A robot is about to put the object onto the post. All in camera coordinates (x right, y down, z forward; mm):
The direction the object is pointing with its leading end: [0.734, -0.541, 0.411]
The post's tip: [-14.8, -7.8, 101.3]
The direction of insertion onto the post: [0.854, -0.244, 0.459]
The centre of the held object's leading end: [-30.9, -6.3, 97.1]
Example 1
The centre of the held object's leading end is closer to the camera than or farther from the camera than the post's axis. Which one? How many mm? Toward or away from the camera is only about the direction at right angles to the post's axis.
Farther, 4 mm
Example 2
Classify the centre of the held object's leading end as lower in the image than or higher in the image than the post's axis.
Higher
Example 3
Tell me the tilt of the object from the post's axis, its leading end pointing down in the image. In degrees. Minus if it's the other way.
-18.6
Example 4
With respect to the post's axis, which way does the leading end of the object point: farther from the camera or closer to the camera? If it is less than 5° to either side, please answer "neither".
neither
